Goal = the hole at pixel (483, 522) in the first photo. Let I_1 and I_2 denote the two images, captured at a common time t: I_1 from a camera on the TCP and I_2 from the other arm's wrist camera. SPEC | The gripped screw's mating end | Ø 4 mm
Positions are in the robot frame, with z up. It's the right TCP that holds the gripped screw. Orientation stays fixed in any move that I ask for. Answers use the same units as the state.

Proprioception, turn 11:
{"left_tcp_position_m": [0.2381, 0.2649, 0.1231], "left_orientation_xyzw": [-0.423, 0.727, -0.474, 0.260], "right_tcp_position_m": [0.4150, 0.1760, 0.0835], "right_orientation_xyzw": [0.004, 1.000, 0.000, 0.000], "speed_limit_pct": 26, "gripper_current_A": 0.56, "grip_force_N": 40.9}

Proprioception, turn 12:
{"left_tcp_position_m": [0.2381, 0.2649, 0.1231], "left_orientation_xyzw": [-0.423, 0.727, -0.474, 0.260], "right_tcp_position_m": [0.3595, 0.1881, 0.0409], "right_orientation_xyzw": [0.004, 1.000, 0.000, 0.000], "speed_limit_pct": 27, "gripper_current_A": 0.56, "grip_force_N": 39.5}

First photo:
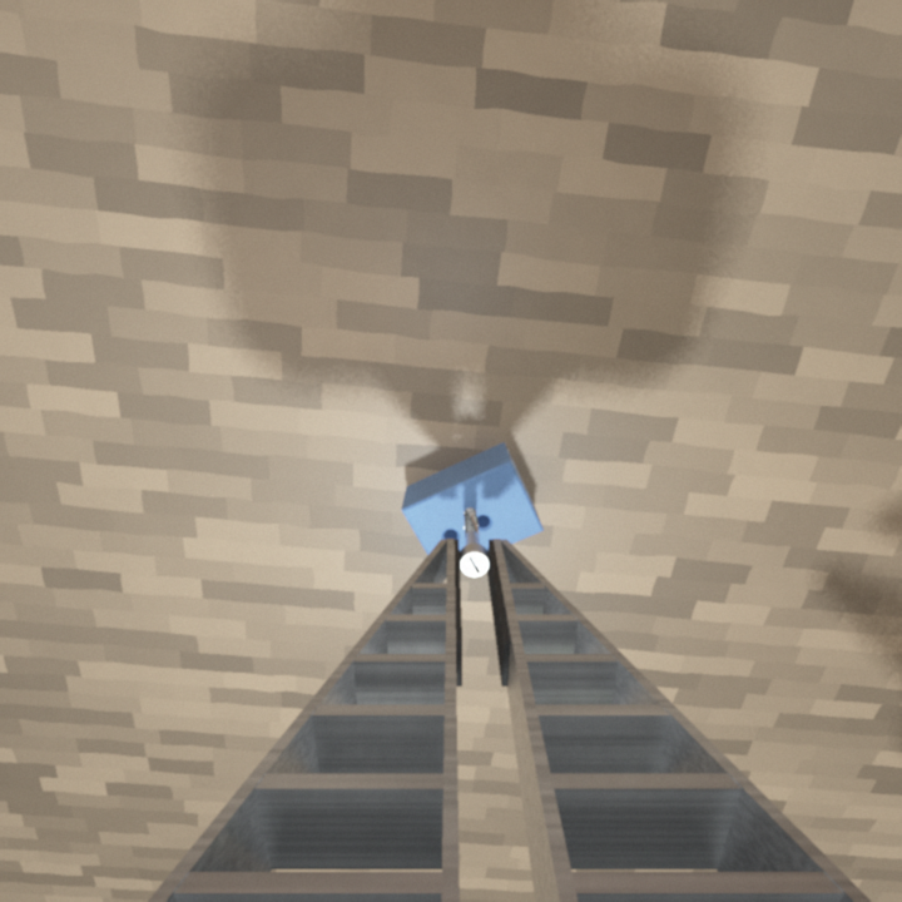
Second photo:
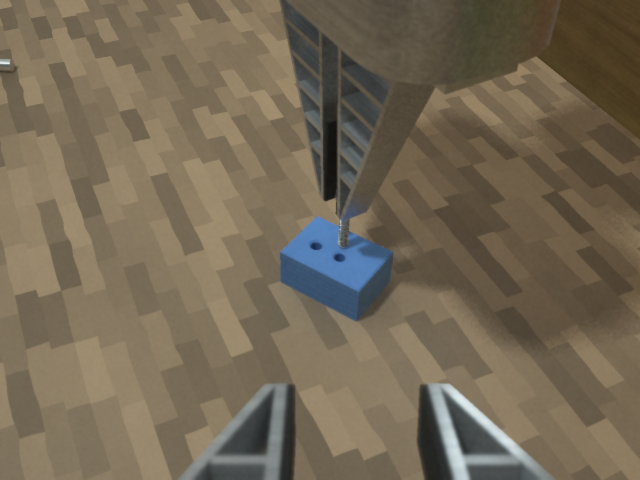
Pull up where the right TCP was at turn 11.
[0.4150, 0.1760, 0.0835]
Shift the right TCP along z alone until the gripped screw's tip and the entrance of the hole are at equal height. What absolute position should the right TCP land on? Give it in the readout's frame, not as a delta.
[0.3595, 0.1881, 0.0396]
